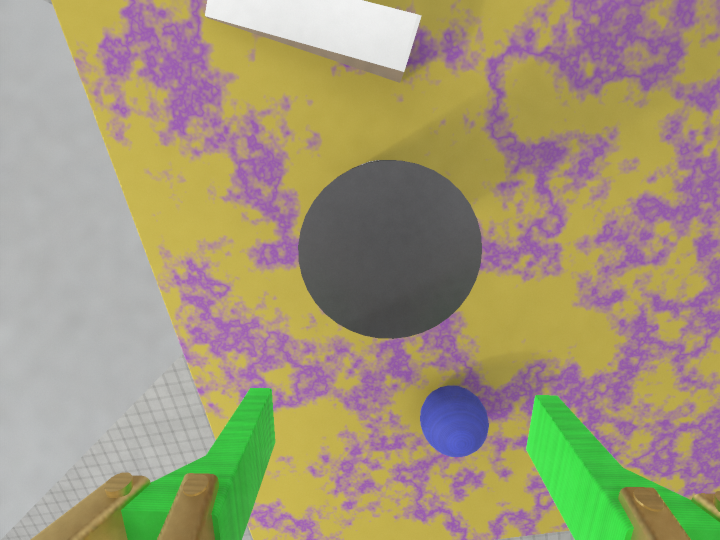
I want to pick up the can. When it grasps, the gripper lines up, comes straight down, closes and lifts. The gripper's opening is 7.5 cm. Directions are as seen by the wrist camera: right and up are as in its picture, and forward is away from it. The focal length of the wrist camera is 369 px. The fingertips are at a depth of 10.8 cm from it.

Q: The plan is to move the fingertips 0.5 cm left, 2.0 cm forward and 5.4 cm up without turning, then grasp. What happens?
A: It's held firmly, and lifts cleanly.
